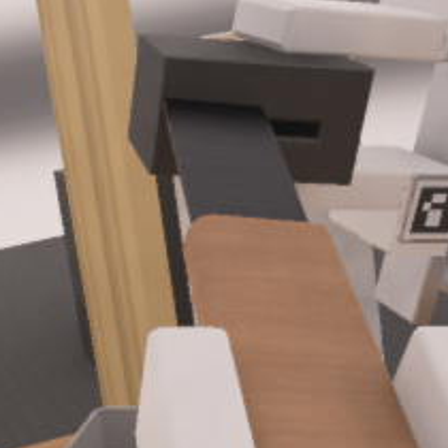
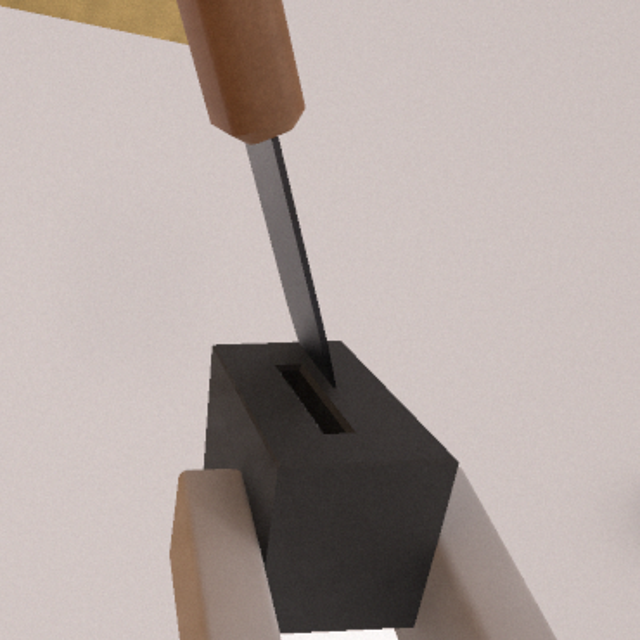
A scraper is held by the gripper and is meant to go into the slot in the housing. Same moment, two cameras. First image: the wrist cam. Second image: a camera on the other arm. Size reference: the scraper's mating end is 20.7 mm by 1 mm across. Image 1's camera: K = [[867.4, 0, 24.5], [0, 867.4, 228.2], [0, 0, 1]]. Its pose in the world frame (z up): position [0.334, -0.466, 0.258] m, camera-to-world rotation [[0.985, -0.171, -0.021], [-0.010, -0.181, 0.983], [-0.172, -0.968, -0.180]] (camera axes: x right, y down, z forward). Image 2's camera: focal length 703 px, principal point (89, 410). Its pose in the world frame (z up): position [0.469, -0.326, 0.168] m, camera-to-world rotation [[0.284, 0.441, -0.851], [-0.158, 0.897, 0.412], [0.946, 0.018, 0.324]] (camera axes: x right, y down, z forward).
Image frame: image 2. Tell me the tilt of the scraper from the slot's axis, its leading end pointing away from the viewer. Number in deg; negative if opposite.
7

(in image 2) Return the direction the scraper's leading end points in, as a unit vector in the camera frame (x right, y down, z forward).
[0.36, 0.83, 0.44]

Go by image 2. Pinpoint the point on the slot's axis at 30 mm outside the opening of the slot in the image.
(339, 203)

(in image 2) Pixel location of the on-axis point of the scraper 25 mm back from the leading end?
(282, 228)

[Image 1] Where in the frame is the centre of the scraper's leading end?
(212, 102)

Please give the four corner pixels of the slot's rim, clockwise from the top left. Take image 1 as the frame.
(211, 117), (322, 123), (318, 139), (209, 133)

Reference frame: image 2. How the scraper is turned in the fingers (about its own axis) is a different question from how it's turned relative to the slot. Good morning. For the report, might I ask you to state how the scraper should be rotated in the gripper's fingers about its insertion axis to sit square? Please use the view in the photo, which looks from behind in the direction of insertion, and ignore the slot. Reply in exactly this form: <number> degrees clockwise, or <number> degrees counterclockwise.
7 degrees counterclockwise

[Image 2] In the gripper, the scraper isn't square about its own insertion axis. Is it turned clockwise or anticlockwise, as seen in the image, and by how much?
clockwise, 7°

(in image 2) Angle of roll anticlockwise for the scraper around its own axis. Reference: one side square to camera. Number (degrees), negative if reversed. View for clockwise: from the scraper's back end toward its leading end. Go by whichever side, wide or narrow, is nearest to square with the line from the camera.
11

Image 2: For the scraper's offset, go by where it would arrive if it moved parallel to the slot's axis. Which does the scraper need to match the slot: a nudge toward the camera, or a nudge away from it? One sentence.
It needs a nudge toward the camera.

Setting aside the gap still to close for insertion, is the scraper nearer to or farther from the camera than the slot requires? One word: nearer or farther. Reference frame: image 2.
farther

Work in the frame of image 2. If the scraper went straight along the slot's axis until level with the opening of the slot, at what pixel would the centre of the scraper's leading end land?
(315, 364)

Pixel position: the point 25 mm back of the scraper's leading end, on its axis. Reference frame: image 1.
(235, 177)

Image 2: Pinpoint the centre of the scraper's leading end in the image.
(316, 363)

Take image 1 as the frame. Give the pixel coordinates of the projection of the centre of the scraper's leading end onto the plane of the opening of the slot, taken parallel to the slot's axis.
(212, 102)

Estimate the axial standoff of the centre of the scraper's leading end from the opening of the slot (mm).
0.3

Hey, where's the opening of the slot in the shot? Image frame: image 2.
(311, 395)

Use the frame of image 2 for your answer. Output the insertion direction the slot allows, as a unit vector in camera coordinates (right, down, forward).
[0.02, 0.89, 0.46]

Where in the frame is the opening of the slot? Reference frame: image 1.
(265, 128)

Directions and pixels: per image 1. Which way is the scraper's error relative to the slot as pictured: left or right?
Left

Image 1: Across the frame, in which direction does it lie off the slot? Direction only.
left
